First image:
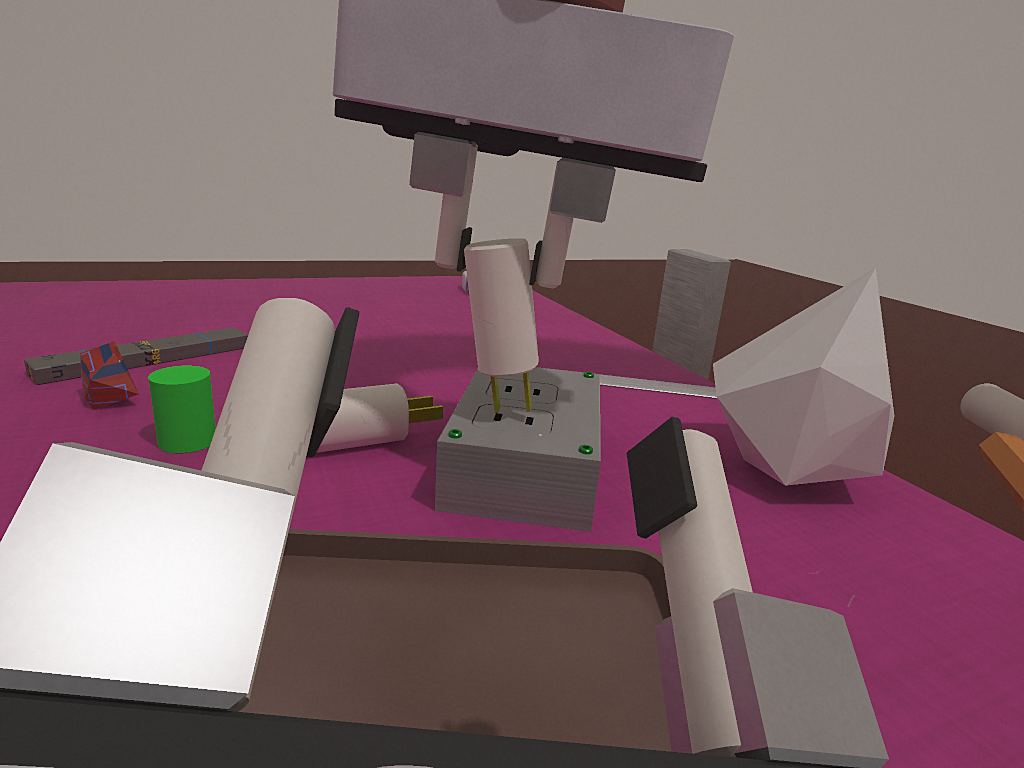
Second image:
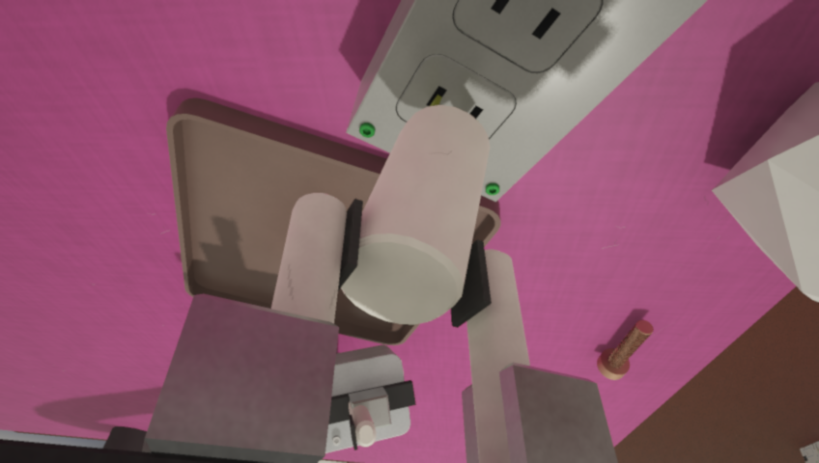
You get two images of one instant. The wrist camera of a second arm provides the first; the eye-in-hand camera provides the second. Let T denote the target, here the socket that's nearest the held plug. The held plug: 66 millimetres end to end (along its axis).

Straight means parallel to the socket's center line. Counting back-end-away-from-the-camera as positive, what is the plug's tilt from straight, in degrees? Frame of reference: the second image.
-7 degrees
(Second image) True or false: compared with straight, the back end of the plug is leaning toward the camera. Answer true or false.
true
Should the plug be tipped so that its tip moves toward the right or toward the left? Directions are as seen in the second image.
Its tip should move toward the left.
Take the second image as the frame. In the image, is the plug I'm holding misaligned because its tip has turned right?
Yes
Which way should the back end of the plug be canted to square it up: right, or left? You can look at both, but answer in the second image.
It should be canted right.
